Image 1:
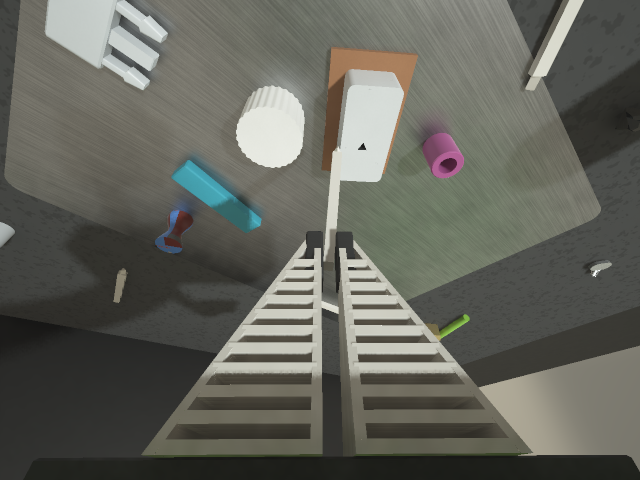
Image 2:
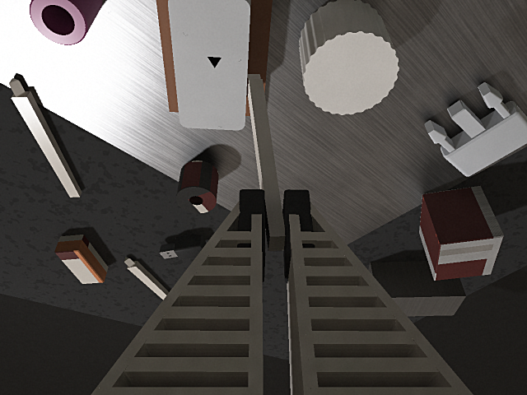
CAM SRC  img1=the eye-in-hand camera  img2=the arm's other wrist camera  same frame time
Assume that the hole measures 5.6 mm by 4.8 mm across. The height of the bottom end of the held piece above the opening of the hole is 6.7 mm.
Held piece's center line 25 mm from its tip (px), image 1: (335, 177)
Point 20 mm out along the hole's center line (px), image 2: (210, 90)
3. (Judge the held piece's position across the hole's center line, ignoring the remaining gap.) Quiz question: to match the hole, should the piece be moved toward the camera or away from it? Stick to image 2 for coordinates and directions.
Toward it
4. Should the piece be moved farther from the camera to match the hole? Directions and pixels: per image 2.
No
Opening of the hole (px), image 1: (362, 147)
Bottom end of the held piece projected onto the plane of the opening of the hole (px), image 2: (253, 67)
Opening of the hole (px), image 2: (214, 60)
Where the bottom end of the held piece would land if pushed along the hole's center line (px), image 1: (336, 143)
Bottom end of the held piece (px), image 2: (253, 76)
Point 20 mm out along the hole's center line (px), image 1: (366, 167)
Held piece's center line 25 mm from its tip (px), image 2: (258, 115)
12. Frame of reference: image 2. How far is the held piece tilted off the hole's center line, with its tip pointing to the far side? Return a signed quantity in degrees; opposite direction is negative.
2
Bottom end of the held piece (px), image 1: (337, 149)
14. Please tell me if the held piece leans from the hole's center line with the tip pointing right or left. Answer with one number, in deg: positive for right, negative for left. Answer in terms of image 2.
-5
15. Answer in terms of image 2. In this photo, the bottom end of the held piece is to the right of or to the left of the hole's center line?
Right
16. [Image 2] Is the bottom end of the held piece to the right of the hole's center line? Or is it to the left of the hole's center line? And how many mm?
15.3 mm right
